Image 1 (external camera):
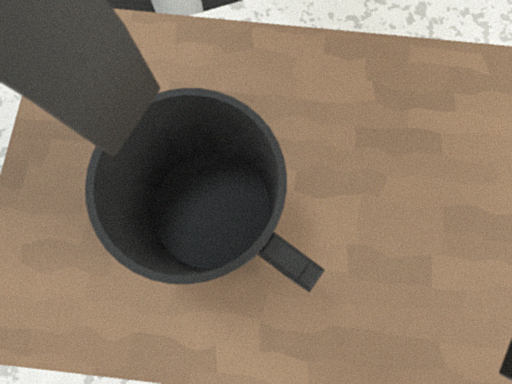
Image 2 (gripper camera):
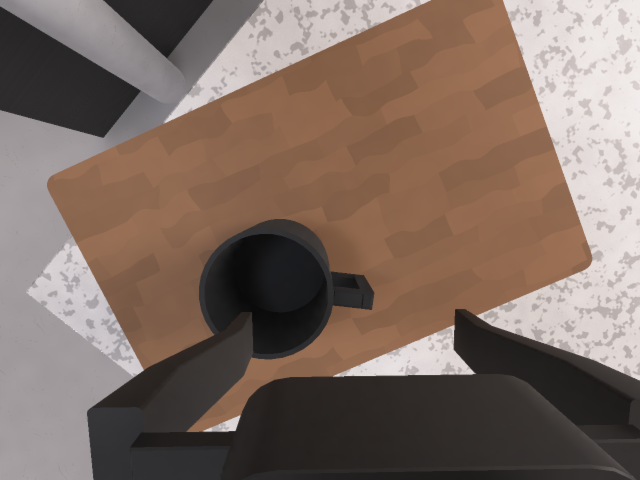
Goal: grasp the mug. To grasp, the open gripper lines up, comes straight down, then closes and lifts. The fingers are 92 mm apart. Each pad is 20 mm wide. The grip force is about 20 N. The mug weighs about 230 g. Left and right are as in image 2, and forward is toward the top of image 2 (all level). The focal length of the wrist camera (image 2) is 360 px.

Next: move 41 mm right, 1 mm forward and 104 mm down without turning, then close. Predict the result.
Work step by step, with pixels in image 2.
Open fingertips: (332, 278) and (456, 276)
Their height above the table: 45 mm
Way in: a finger hits the mug at (328, 278).
Answer: A finger hits the mug on the way in.

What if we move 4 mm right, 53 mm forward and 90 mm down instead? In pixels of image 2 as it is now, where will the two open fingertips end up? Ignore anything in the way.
(279, 208) and (413, 207)

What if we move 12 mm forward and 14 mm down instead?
(257, 298) and (444, 296)

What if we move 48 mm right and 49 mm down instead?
(347, 301) and (503, 299)

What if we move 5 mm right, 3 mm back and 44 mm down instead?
(274, 308) and (433, 305)
